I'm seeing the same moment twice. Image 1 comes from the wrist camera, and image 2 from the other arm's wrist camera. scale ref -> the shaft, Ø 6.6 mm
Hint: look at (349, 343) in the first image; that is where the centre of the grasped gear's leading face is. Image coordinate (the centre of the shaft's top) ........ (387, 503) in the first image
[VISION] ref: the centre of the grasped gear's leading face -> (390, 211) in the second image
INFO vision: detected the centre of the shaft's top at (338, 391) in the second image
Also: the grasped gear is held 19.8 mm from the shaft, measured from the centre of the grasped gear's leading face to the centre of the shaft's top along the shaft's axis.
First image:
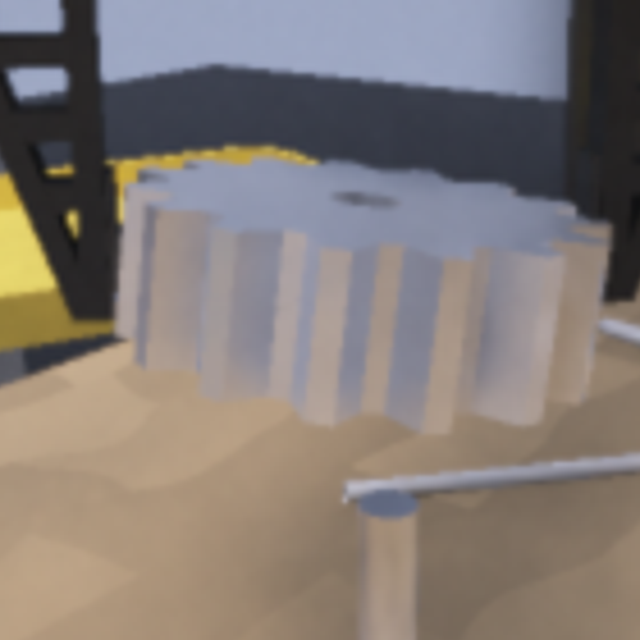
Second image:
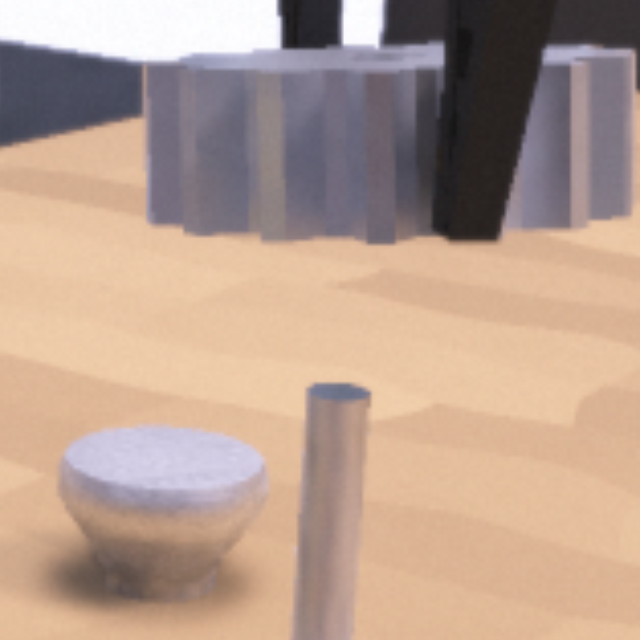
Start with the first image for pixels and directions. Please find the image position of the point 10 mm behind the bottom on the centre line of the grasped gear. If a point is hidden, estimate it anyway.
(359, 249)

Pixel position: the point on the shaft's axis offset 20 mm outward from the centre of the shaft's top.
(388, 331)

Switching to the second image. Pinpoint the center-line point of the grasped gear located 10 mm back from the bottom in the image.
(388, 109)

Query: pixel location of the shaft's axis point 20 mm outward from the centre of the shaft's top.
(351, 199)

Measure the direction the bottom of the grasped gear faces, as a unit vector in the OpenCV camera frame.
[0.02, 0.98, 0.19]

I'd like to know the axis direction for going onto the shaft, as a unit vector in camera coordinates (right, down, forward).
[-0.06, 0.96, 0.28]

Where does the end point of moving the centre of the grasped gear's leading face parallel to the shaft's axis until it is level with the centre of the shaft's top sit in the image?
(376, 404)

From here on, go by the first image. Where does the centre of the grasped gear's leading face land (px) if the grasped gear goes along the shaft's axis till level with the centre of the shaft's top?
(350, 517)

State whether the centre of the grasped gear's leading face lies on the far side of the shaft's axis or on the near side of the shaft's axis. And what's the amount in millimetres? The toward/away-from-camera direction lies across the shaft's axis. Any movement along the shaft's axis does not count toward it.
near side, 3 mm

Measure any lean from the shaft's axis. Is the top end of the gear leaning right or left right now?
Right

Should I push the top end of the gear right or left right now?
Left

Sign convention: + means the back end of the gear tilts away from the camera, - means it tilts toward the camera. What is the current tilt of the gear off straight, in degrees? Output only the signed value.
+4

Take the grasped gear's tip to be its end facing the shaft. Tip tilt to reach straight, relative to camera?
4° away from the camera.

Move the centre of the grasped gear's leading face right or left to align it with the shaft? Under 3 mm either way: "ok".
right

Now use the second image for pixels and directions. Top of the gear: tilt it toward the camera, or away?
Toward

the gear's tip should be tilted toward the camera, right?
no
